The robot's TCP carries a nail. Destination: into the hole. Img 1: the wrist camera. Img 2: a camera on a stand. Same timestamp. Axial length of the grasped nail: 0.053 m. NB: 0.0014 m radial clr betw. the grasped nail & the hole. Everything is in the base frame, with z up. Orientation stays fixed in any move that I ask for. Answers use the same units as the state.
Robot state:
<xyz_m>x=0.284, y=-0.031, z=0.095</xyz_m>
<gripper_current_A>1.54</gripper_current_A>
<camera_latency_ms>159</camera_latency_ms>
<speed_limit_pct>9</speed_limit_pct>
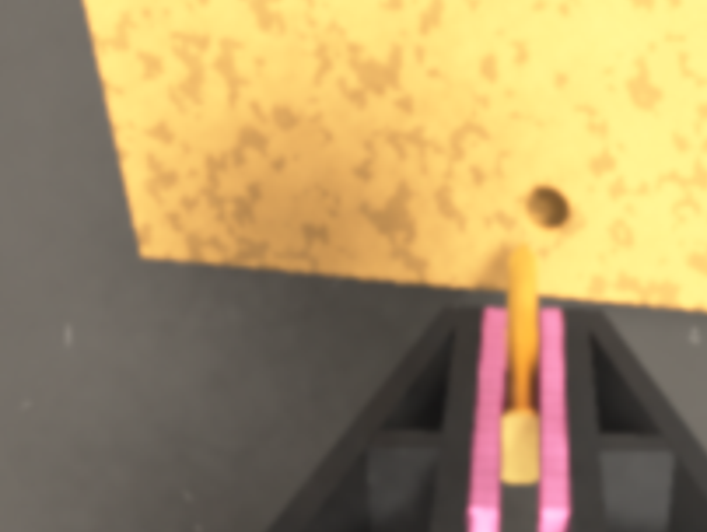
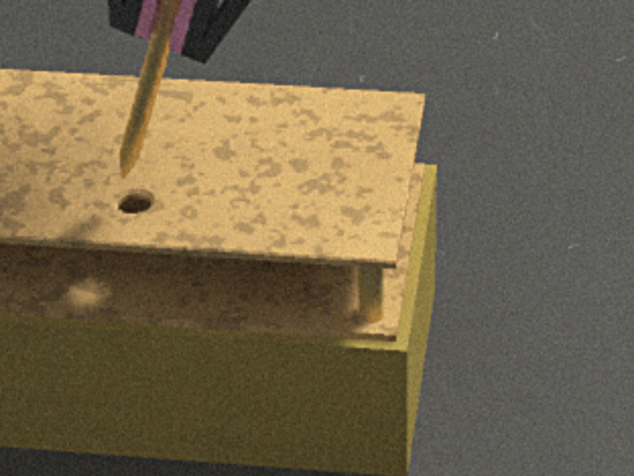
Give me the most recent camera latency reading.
159 ms
